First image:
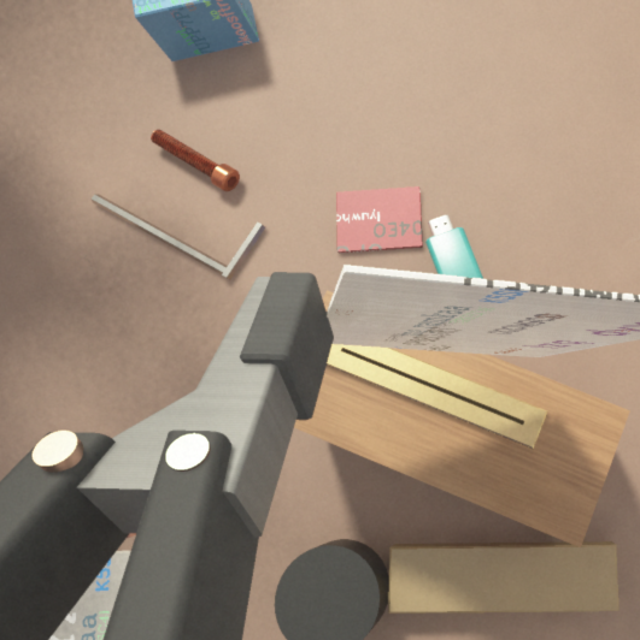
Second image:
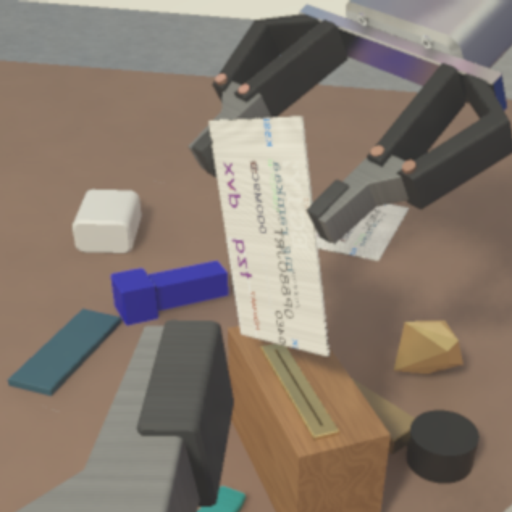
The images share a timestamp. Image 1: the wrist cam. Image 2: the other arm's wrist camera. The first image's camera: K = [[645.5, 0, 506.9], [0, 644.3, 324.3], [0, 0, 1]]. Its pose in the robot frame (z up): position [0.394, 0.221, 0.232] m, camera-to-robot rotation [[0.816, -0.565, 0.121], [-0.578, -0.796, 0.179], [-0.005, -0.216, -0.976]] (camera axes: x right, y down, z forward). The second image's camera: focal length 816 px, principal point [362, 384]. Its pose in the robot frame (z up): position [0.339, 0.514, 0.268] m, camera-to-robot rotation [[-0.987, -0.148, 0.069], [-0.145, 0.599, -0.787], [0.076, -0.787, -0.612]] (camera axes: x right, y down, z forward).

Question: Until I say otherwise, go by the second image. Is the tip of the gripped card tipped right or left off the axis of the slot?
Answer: right

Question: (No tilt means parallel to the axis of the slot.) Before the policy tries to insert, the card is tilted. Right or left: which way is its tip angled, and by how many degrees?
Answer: Right, 8 degrees

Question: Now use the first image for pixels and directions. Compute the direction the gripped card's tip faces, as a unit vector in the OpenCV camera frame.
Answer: [-0.31, 0.11, 0.94]

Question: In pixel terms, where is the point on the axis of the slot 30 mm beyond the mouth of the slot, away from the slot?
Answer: [415, 369]

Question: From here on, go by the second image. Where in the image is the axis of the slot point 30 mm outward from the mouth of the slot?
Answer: [299, 326]

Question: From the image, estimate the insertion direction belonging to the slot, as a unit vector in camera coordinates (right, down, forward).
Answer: [-0.08, 0.79, 0.61]

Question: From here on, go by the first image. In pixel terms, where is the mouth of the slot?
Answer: [431, 385]

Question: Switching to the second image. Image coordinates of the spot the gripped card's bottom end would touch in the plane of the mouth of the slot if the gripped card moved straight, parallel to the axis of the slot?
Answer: [282, 388]

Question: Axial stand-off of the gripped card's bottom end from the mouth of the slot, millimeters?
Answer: 22.3 mm

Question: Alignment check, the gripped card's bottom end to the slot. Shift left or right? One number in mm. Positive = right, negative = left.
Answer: +6.4

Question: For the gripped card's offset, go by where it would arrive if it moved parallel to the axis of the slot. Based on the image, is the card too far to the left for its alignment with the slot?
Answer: Yes

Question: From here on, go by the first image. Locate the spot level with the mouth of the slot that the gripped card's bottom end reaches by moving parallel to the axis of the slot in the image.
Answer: [442, 363]

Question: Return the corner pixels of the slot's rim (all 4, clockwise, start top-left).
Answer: [345, 348], [521, 419], [519, 423], [343, 352]

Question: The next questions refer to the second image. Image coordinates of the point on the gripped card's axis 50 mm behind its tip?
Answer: [266, 218]

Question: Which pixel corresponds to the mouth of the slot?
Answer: [297, 385]

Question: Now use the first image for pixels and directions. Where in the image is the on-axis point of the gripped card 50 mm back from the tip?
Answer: [493, 326]

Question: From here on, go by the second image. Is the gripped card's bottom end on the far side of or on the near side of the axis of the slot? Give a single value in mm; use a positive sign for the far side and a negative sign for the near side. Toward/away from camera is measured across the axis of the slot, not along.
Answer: -2.1

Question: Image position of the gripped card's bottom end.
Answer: [283, 344]

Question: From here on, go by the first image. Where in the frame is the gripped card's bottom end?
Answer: [432, 348]

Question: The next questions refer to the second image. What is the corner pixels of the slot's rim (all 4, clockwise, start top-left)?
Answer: [275, 351], [277, 350], [322, 424], [319, 424]

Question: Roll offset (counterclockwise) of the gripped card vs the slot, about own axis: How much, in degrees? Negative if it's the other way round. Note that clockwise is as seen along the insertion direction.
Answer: +21

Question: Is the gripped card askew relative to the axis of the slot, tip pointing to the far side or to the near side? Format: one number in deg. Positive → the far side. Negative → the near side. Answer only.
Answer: -17

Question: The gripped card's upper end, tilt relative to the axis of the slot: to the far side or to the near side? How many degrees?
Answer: far side, 17 deg
